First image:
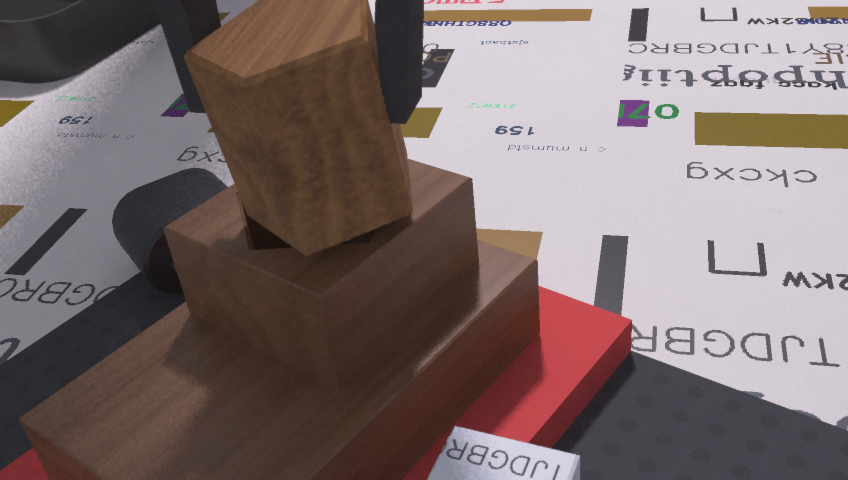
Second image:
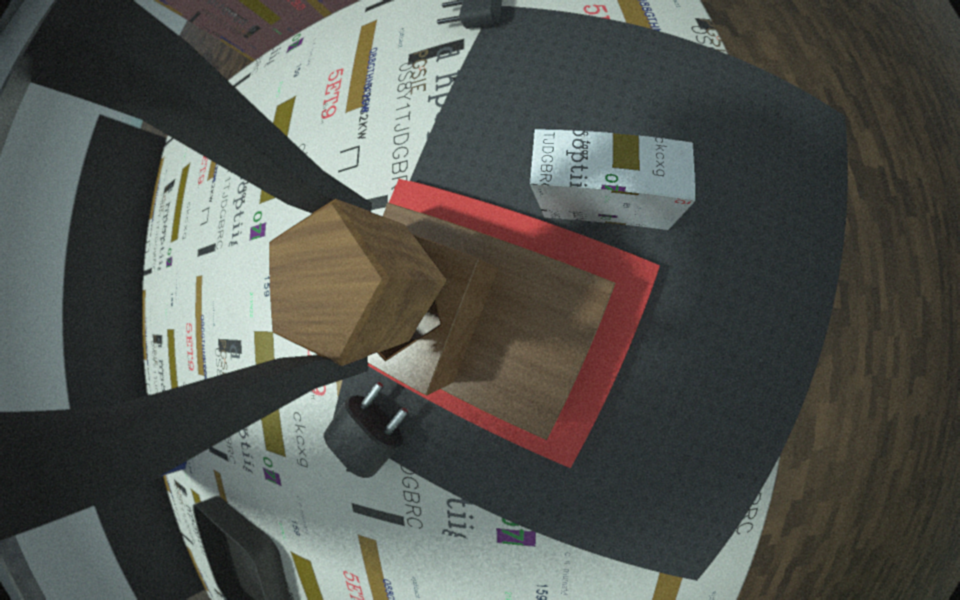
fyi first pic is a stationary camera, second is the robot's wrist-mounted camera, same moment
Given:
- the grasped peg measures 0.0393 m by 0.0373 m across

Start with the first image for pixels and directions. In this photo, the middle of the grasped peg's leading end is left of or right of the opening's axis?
Right

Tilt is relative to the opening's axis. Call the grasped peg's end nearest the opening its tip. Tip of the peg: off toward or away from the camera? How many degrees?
Away, 2.0°

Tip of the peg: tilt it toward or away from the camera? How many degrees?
Toward, 2.0°

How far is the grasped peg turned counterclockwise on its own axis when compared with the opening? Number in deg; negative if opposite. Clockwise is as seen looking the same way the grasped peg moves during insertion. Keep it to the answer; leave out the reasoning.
+23.4

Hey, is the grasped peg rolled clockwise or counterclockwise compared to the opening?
Counterclockwise
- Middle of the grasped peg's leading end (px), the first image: x=338, y=200
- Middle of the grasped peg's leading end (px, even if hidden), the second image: x=391, y=283

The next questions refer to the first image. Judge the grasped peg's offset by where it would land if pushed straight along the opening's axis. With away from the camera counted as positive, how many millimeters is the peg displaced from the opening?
-4.5 mm

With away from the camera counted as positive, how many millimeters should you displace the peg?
4.5 mm
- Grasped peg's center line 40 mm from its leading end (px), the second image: x=317, y=283
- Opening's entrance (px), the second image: x=388, y=300
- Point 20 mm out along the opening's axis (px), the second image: x=354, y=297
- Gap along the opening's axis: 2.2 mm

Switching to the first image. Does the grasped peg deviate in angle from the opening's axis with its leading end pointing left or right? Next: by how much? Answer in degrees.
Right, 6.5°

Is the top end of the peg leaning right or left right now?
Left
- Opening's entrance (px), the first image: x=319, y=201
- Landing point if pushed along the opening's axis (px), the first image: x=339, y=208
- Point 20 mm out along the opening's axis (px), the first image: x=304, y=123
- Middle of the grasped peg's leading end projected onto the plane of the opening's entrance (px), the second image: x=394, y=283
